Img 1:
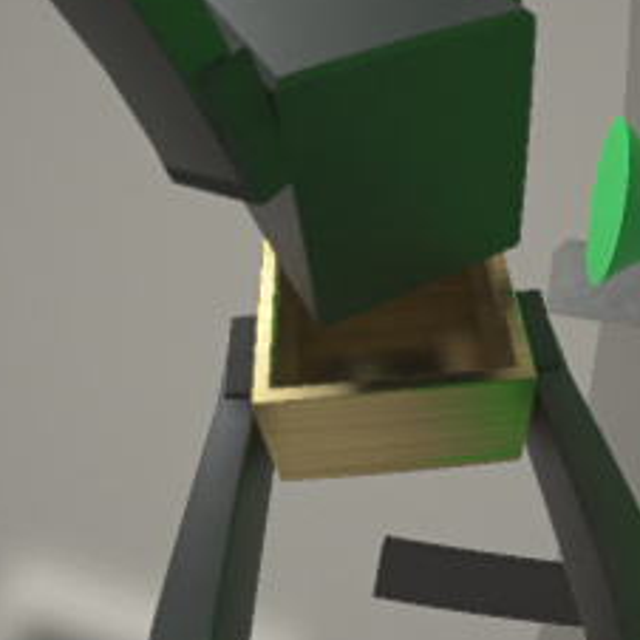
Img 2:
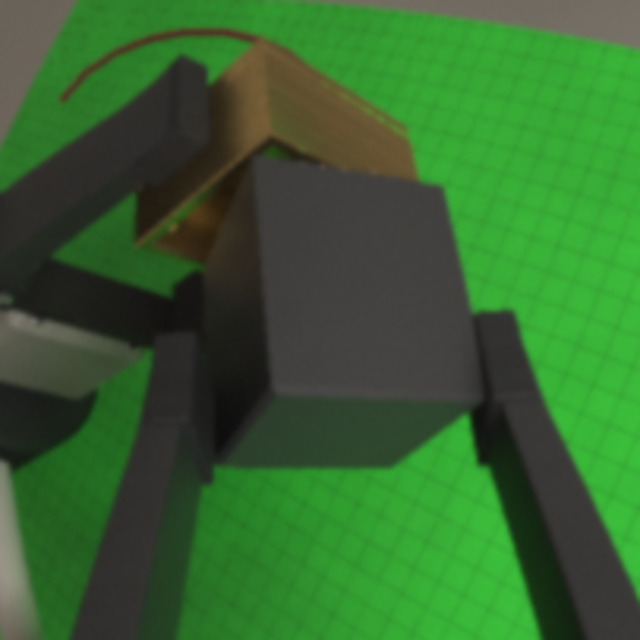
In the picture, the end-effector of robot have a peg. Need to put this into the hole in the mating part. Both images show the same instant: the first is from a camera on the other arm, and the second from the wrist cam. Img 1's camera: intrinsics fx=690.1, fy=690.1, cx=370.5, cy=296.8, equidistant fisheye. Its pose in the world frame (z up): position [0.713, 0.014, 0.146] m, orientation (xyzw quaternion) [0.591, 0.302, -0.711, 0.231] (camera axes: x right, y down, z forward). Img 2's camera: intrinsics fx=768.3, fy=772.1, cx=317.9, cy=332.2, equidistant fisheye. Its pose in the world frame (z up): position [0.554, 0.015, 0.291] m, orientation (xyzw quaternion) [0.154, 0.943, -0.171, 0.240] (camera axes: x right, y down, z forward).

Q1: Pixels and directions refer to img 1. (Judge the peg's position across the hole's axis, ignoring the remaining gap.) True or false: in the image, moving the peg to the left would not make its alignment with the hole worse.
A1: False
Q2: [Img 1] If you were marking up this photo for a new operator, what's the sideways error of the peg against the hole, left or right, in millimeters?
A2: Left, 1 mm
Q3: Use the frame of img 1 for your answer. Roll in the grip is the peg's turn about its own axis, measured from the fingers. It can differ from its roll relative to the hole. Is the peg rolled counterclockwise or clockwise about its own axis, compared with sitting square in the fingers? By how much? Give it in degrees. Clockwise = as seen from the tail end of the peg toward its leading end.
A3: clockwise, 23 deg
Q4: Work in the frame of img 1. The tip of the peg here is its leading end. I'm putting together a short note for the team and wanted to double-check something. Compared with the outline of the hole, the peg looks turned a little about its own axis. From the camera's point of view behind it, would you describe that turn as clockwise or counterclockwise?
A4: Counterclockwise
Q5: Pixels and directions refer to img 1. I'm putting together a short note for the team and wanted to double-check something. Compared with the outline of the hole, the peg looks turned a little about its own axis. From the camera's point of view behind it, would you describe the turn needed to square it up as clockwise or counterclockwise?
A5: Clockwise
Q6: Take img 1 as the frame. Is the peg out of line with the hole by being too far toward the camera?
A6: No
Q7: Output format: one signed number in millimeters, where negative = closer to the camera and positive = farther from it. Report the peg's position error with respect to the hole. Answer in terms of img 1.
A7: 12
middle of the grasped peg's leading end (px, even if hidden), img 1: [373, 225]
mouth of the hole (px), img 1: [384, 287]
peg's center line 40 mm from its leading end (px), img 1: [354, 38]
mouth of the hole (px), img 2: [280, 231]
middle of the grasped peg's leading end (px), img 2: [316, 224]
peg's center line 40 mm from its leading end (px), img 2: [338, 399]
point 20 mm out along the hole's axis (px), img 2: [288, 309]
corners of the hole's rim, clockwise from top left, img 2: [156, 244], [272, 150], [405, 220], [286, 293]
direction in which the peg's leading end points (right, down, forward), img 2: [-0.11, -0.89, 0.45]
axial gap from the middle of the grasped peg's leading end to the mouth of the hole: 5 mm
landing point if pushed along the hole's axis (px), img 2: [314, 204]
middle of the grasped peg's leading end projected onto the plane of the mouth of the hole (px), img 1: [375, 244]
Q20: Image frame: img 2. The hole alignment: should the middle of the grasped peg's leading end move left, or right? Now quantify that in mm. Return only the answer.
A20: left, 8 mm
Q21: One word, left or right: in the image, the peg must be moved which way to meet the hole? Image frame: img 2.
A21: left
